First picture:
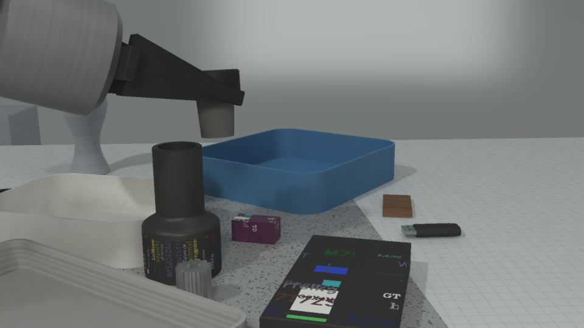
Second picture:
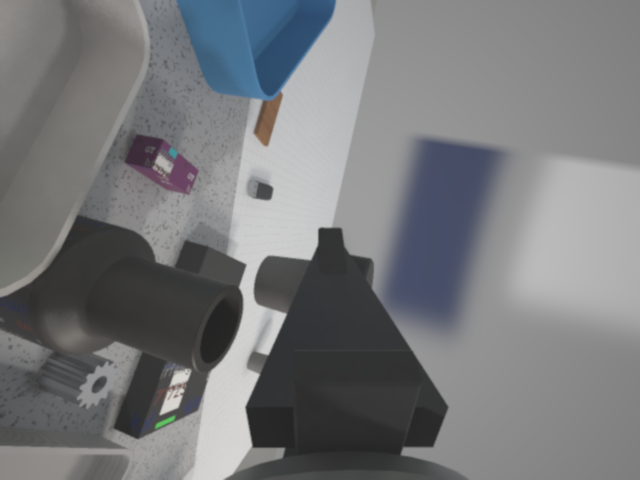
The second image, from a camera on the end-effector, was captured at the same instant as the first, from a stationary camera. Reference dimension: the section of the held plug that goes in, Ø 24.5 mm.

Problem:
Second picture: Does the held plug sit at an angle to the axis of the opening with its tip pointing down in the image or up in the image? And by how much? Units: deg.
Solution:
down, 3 degrees

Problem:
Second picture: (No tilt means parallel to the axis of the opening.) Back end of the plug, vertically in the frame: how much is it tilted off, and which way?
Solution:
3°, up

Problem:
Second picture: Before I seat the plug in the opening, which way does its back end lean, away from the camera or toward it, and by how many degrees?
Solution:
Toward the camera, by 4 degrees.

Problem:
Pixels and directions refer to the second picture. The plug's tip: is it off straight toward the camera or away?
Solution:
Away, by 4°.

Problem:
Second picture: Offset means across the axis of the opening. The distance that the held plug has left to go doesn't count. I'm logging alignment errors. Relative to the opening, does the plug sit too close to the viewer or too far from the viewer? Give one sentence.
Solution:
It sits too far from the viewer.

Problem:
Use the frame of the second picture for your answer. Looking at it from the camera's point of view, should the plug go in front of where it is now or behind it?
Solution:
front

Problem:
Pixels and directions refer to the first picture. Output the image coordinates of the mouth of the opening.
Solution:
(177, 146)

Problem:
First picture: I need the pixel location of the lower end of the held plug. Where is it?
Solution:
(217, 136)

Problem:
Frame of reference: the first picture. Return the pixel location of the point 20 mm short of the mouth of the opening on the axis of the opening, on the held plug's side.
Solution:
(175, 115)

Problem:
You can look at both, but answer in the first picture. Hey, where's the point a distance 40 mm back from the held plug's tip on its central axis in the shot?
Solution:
(213, 75)

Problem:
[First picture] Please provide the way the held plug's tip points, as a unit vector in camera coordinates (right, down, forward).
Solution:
[0.05, 0.98, 0.17]

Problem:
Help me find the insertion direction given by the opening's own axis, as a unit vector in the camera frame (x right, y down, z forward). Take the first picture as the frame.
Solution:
[0.01, 0.97, 0.24]

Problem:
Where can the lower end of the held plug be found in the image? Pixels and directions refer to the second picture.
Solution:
(266, 280)

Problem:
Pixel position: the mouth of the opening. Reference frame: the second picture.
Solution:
(221, 328)

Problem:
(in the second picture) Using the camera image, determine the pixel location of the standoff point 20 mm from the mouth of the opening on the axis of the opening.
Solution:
(272, 345)

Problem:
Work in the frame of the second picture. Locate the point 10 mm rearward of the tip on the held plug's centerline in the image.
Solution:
(287, 284)

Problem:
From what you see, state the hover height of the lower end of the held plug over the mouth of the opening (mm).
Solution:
3.2 mm

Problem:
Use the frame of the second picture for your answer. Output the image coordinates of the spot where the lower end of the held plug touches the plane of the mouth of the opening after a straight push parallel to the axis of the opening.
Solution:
(259, 278)

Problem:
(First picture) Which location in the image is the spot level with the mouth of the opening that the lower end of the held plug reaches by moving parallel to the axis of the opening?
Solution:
(218, 140)

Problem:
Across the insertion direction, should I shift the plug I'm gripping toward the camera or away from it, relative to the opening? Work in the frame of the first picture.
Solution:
I should shift it toward the camera.
